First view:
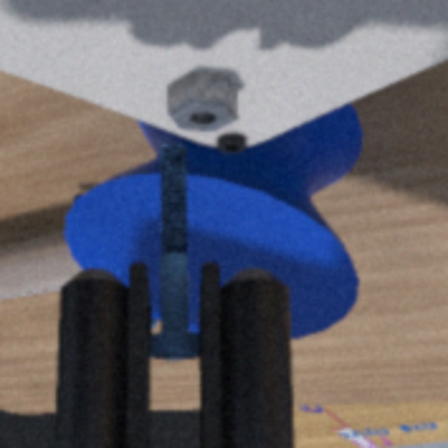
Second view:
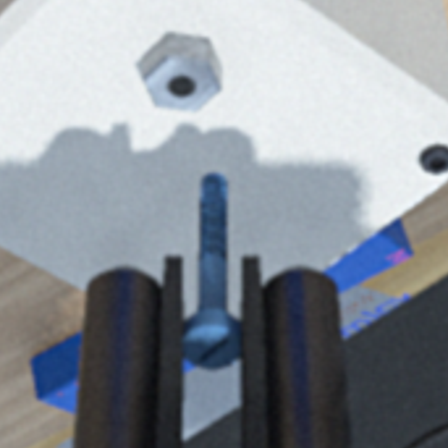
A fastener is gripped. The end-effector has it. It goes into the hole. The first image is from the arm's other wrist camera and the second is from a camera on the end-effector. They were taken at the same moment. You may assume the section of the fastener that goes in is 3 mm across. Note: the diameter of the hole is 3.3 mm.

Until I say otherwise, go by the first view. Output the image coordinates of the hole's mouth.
[203, 118]
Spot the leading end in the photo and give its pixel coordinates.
[173, 147]
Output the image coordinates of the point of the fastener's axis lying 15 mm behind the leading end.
[174, 278]
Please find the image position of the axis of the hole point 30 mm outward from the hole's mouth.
[205, 359]
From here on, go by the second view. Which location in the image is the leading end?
[214, 182]
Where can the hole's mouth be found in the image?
[181, 86]
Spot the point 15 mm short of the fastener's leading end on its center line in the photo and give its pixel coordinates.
[212, 283]
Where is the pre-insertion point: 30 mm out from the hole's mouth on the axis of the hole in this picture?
[174, 311]
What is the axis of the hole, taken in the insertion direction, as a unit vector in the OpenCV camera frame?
[0.00, -0.61, 0.79]
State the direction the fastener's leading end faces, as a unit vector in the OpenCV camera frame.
[0.01, -0.53, 0.85]
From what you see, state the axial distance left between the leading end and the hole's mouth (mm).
7.4
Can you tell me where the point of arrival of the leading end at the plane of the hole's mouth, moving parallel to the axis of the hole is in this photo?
[214, 133]
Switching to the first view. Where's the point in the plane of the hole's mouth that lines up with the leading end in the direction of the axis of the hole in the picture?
[173, 90]
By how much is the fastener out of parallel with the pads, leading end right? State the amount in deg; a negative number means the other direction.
-0.5
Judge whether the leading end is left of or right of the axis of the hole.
Left
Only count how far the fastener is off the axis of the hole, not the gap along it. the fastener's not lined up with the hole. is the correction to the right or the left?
to the right
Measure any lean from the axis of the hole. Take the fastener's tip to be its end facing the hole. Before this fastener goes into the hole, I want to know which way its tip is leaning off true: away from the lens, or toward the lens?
Toward the lens
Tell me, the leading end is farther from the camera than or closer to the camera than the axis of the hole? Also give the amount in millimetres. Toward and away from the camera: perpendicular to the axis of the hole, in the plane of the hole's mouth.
6.9 mm closer
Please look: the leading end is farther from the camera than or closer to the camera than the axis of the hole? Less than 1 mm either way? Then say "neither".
Closer
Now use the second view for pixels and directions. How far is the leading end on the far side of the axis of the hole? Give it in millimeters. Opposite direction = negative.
6.8
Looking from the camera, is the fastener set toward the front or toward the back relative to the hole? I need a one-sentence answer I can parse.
It is set toward the back.
